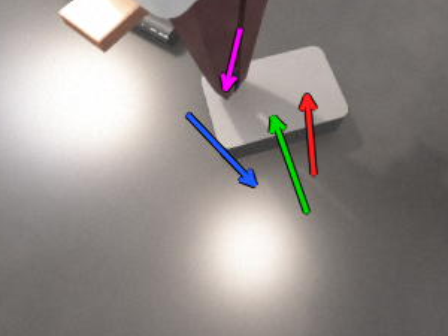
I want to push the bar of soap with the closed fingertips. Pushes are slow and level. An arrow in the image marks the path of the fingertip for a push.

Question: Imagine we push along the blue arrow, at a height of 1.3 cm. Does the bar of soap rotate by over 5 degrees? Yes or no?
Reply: Yes
